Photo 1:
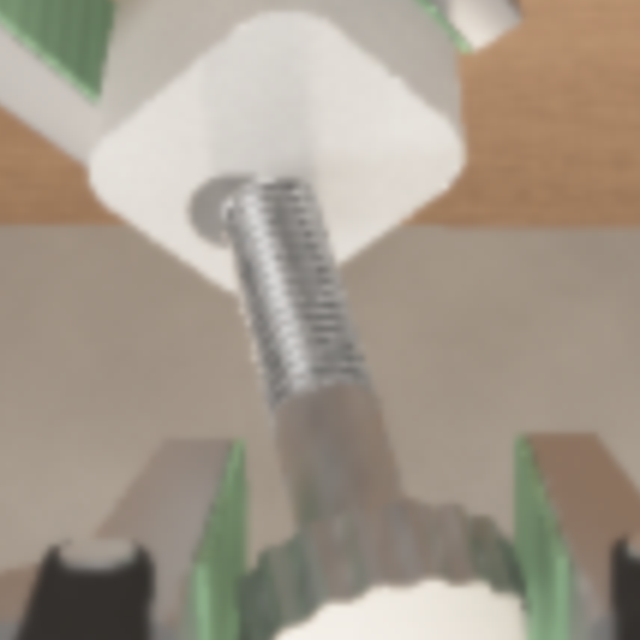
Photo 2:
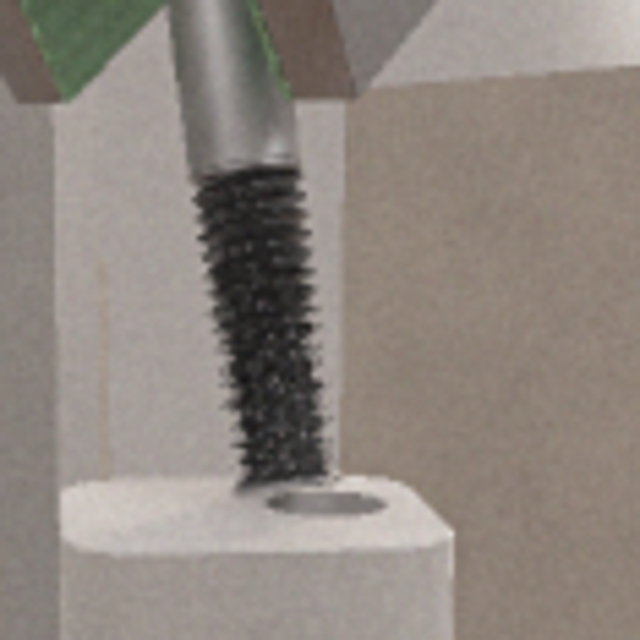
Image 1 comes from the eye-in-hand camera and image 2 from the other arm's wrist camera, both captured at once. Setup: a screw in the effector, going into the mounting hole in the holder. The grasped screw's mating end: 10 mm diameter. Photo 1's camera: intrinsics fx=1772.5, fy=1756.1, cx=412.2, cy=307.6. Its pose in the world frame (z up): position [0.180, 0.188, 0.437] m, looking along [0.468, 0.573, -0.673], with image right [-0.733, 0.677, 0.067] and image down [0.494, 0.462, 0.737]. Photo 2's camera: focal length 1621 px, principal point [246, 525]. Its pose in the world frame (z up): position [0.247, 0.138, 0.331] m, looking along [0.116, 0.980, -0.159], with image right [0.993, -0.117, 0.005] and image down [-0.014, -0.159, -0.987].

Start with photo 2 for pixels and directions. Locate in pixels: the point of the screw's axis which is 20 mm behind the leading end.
[257, 254]

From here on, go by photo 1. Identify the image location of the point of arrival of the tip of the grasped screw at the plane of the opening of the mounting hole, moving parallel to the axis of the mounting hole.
[270, 203]

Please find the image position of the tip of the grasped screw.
[269, 210]

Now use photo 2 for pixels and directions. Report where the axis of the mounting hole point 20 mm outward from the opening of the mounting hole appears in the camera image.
[330, 267]

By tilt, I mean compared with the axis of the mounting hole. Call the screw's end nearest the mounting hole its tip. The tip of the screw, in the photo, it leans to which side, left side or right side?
right

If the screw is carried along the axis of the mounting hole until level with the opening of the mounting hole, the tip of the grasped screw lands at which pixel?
[287, 501]

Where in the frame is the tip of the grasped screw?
[287, 488]

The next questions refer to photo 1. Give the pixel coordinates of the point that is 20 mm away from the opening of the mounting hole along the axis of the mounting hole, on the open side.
[229, 357]

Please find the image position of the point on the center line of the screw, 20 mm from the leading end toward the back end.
[309, 359]

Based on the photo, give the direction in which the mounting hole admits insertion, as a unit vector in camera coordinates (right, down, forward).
[-0.02, -0.70, 0.72]

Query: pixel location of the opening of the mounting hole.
[239, 213]

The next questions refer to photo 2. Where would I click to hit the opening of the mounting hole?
[326, 503]

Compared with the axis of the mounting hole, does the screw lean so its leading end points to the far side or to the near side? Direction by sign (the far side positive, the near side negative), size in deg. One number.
-10

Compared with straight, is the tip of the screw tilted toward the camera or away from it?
The tip is tilted 10° toward the camera.

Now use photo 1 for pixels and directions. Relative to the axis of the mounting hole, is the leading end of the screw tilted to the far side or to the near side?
Near side

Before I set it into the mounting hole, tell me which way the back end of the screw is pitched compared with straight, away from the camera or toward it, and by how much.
Away from the camera by 2°
